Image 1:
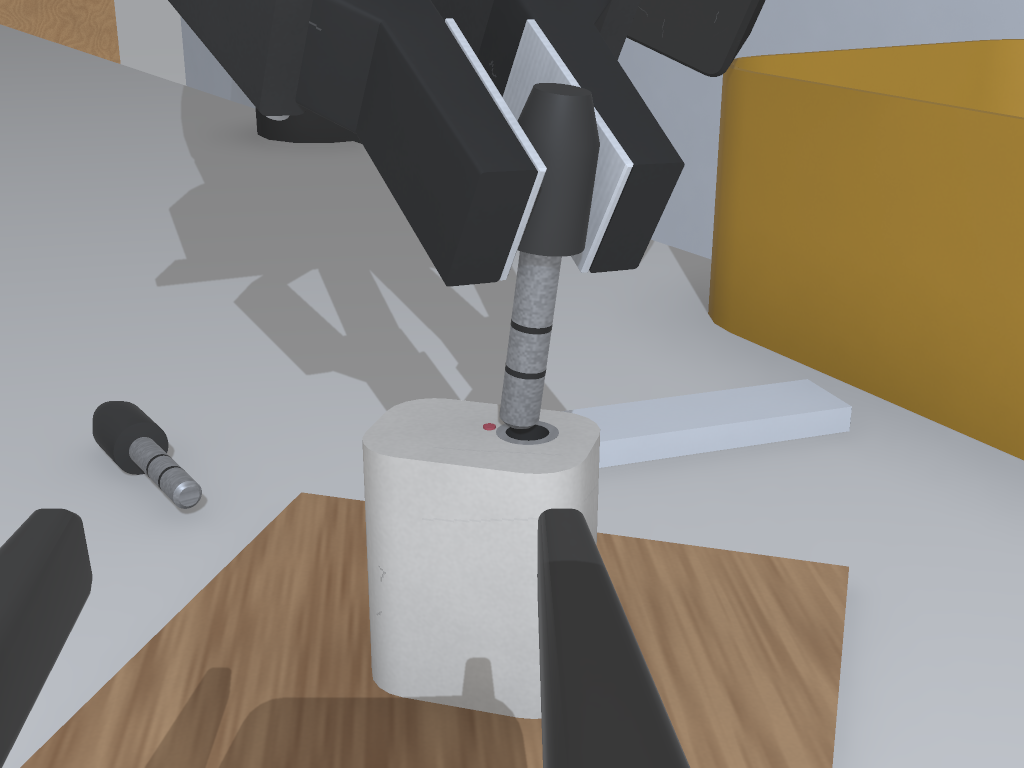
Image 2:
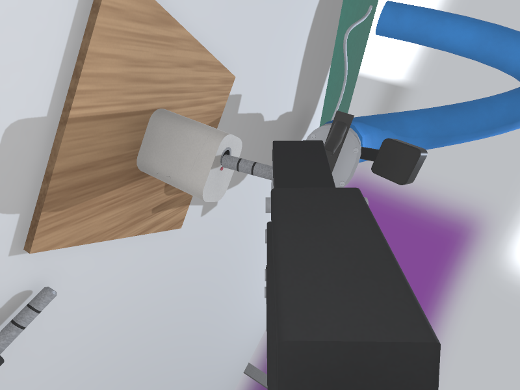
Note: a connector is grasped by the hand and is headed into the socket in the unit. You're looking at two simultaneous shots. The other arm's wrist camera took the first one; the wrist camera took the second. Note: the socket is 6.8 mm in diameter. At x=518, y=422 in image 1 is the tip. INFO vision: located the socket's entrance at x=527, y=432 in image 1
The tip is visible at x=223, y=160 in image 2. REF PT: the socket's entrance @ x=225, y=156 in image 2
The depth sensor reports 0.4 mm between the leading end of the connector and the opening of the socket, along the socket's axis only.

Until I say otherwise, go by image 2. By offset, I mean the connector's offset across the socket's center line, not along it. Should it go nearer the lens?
No
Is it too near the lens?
Yes
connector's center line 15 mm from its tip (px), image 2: x=251, y=167
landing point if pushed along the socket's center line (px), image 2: x=222, y=160
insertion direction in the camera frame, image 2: [-0.87, -0.39, 0.32]
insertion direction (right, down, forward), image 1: [0.00, 0.93, 0.36]
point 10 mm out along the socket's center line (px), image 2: x=243, y=163
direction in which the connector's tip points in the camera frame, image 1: [-0.12, 0.91, 0.40]
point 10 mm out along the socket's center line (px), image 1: x=528, y=372
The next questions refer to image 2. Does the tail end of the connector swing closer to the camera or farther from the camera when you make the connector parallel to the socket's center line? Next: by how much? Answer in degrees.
1° closer
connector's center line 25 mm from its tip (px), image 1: x=538, y=274
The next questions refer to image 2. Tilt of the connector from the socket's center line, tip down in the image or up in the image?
down
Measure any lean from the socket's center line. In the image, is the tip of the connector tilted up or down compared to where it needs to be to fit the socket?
down
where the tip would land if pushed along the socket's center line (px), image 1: x=518, y=425
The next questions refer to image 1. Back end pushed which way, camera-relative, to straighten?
Away from the camera.
